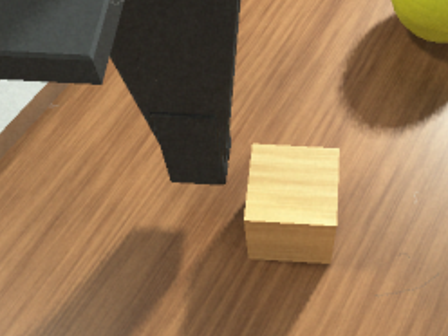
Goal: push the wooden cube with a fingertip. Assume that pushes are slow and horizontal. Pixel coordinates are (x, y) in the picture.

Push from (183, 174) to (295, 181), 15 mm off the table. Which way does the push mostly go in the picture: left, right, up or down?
right

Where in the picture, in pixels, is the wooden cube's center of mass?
(292, 205)

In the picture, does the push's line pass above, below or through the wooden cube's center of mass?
Above it

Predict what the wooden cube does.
It slides, and turns clockwise by about 25° (seen from above).
